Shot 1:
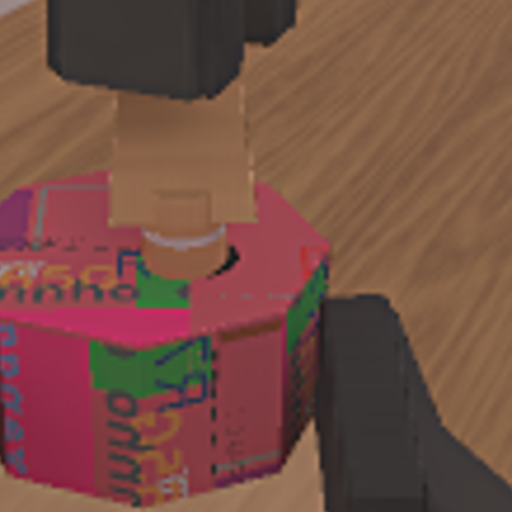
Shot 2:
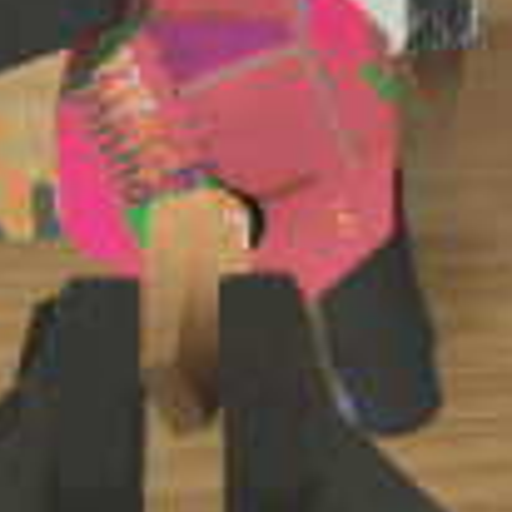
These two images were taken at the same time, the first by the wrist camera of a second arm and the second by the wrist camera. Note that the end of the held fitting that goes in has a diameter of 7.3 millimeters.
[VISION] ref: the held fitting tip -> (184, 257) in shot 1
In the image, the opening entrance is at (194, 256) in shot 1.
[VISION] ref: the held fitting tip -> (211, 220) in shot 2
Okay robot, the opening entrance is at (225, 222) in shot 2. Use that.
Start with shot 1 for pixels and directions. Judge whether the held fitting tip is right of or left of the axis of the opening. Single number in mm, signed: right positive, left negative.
-0.9
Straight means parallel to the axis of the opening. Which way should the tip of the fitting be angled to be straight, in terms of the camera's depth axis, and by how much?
Toward the camera, 4°
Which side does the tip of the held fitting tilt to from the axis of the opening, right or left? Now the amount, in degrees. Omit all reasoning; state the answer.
1 degree right
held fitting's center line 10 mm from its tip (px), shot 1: (180, 155)
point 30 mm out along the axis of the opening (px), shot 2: (211, 416)
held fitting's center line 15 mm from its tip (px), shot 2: (192, 310)
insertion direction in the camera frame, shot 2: [0.04, -0.58, 0.81]
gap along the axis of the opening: 0.4 mm
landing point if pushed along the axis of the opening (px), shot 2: (211, 218)
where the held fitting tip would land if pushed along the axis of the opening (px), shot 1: (184, 261)
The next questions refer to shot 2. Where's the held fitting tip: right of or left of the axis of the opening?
left
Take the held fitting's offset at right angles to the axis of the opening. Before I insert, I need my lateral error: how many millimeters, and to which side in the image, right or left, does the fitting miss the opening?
1.2 mm, left
